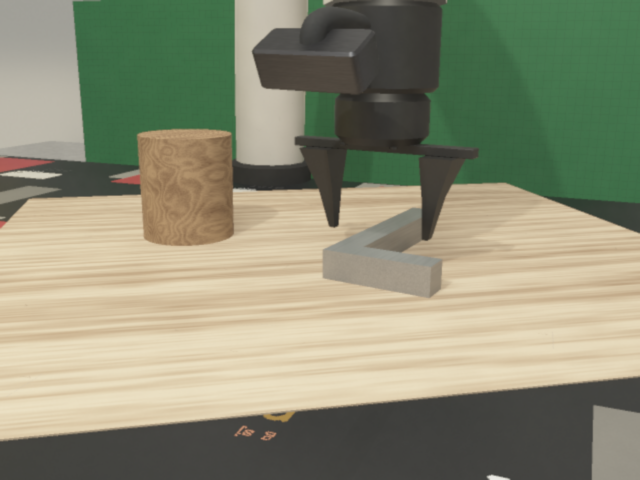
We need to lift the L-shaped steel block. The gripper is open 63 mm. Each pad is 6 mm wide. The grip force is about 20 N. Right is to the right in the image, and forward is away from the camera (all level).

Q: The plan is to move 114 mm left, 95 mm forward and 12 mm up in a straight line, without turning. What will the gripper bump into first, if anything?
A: The cylinder
